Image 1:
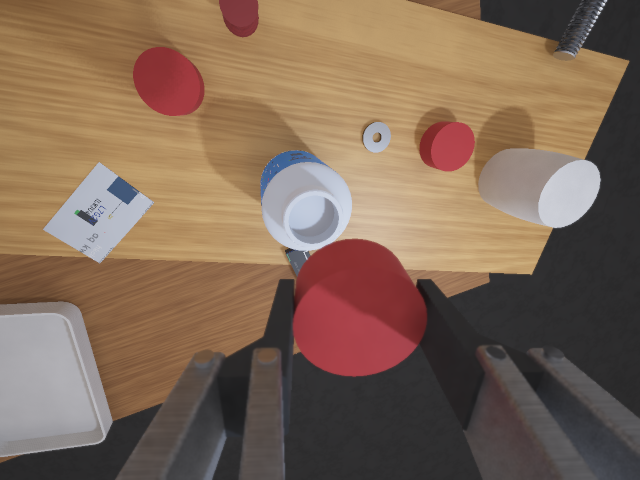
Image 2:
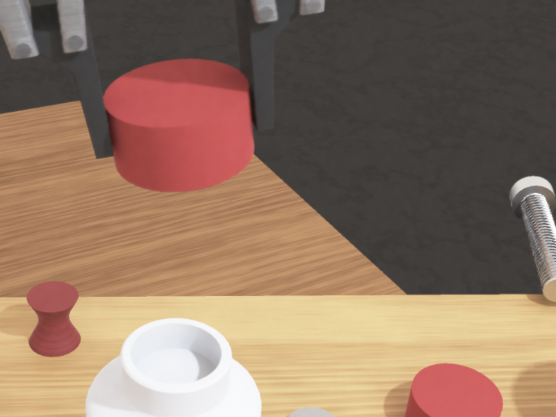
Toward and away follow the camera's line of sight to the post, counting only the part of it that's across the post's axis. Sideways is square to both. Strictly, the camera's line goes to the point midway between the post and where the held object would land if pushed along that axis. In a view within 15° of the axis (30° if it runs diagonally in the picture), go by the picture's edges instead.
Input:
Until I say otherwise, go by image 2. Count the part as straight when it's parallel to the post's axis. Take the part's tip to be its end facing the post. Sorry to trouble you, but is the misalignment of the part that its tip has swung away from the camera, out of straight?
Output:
Yes
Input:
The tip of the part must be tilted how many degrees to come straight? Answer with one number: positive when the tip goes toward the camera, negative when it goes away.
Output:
+1.6°
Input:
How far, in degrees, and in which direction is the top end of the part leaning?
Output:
8.6° to the left
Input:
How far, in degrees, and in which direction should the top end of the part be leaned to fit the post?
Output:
8.6° to the right
